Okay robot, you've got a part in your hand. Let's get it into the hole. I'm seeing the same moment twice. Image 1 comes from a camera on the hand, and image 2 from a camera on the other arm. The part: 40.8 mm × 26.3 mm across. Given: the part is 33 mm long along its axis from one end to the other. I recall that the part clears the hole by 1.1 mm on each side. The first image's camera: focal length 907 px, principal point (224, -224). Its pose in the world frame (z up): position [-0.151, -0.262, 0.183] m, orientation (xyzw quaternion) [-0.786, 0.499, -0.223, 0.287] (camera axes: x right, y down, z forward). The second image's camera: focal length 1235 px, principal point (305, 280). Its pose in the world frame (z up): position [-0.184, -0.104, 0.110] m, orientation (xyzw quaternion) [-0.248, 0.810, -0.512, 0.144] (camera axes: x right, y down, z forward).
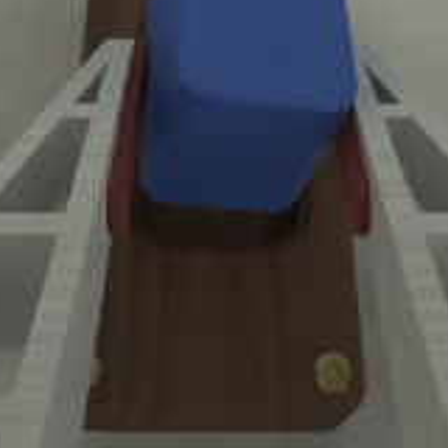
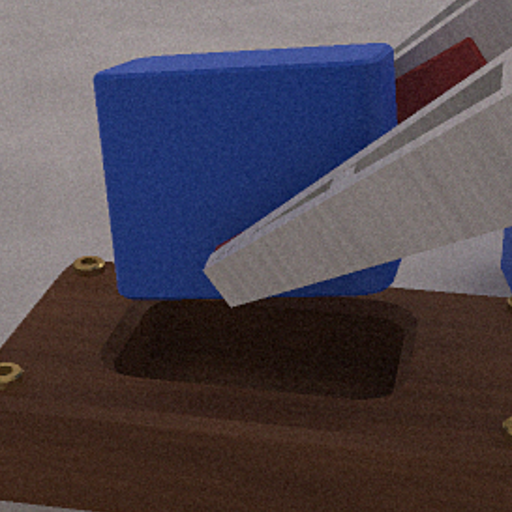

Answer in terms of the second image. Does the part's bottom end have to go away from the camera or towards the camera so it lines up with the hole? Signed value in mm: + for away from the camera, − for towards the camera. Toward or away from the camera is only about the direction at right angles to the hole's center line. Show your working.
The second image: lower end at (265, 274), hole at (263, 336)
The first image: lower end at (217, 91), hole at (218, 115)
Let g be the gap along the axis, d the offset away from the second image's camera, and s the offset to the right in the second image
s ≈ 0.2 mm
In the second image it looks 9.5 mm out along the axis: 0.88 g + 0.48 d = 9.5
In the first image it looks -0.8 mm across the axis (right is positive): 0.94 d + 0.33 s = -0.8
Solving: g = 11.3 mm, d = -0.9 mm
Answer: 0.9

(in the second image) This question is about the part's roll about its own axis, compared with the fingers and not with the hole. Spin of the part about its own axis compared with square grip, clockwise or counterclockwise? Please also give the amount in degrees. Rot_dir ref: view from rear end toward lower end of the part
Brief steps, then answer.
Across its lower end, its midline runs from (140, 277) to (394, 271)
Square in the fingers, that would run from (141, 276) to (394, 271)
So it's rolled about 1° counterclockwise
Answer: 1° counterclockwise

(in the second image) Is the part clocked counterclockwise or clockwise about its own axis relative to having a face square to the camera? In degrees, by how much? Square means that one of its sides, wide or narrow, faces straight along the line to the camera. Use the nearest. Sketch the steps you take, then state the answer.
Across its lower end, its midline runs from (140, 277) to (394, 271)
Square to the camera, that would run from (135, 285) to (394, 263)
So it's rolled about 13° clockwise
Answer: 13° clockwise

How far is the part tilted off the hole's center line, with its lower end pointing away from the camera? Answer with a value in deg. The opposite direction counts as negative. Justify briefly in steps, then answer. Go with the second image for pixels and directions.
If it were straight, the part would be seen about 65° from end-on
It's seen about 75° from end-on
Its rear end leans 75 - 65 = 10° away from the camera, so its lower end points towards the camera
Answer: -10

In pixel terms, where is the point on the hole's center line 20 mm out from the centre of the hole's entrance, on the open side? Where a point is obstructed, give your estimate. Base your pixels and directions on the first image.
(225, 67)

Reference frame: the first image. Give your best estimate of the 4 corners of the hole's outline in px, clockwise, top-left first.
(147, 6), (289, 10), (302, 242), (133, 240)

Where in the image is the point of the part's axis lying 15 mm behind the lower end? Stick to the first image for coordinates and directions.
(237, 44)

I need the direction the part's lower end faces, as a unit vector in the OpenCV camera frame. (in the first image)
[-0.22, 0.74, 0.63]

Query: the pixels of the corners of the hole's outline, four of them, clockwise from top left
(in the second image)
(155, 285), (408, 308), (390, 396), (103, 367)

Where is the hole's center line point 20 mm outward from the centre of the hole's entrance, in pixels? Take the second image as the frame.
(264, 218)

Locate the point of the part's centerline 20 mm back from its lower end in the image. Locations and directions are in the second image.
(254, 144)

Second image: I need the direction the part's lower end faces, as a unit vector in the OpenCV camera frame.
[0.07, 0.96, 0.27]

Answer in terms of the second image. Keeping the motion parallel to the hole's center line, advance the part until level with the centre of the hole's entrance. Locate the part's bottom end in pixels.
(264, 339)

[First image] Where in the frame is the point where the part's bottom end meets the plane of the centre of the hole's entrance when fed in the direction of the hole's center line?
(214, 117)

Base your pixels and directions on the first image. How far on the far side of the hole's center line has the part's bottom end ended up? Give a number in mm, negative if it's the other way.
-0.5
